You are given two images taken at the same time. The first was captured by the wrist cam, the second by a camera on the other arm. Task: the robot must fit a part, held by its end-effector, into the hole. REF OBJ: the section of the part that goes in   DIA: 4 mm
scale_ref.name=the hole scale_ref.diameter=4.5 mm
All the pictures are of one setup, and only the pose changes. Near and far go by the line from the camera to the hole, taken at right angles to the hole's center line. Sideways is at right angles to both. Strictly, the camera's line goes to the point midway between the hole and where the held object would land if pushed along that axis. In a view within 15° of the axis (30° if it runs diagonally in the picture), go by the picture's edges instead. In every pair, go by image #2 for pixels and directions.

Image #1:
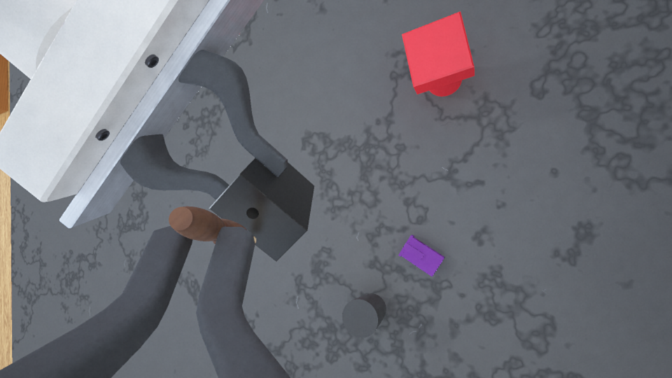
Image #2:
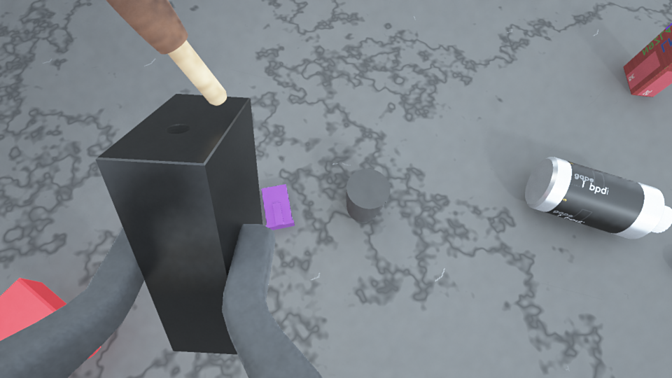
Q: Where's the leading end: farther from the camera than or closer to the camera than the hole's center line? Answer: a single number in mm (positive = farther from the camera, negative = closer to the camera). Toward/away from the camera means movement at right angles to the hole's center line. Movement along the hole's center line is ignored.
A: 2.8

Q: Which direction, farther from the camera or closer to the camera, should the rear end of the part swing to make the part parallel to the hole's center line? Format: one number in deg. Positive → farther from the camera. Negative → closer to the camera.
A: 12

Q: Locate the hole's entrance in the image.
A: (178, 128)

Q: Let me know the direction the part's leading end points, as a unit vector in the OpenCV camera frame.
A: [0.33, 0.52, 0.79]

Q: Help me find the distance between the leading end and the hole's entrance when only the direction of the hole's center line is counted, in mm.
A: 4.0 mm

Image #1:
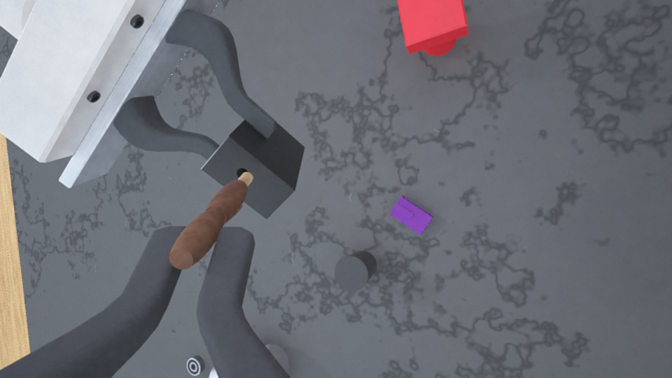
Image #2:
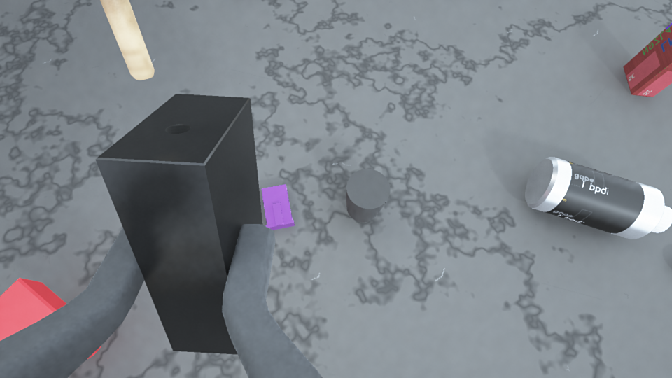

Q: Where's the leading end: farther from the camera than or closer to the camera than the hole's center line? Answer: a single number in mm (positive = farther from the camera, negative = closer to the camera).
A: 3.5

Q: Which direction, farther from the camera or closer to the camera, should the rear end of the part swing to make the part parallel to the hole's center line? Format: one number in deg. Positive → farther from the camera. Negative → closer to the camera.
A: 1

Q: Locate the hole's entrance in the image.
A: (178, 128)

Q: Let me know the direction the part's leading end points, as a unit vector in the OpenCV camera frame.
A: [0.03, 0.78, 0.63]

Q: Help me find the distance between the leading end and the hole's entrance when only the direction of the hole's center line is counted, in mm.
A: 9.2 mm
